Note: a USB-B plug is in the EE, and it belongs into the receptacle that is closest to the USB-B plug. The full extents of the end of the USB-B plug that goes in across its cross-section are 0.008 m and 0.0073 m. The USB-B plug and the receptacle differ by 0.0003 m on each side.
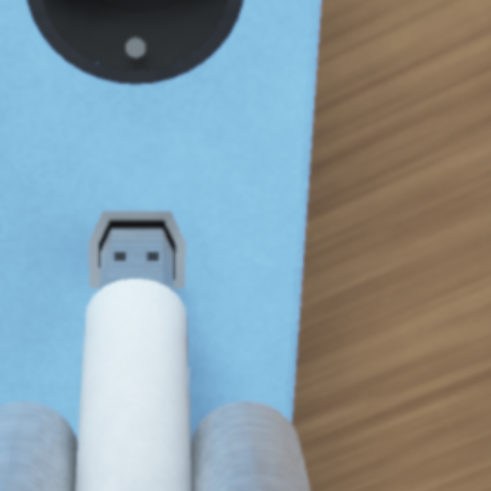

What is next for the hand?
It's lined up and straight, so guide it straight in.
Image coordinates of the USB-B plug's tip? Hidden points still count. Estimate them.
(137, 256)
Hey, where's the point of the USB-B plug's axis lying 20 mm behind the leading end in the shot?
(135, 365)
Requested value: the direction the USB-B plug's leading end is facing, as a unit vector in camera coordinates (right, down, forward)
[0.00, -0.61, 0.80]
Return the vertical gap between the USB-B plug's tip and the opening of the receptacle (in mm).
1.2
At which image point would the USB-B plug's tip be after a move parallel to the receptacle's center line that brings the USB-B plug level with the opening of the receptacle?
(137, 250)
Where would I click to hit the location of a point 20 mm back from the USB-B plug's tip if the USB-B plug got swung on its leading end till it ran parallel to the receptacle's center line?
(135, 365)
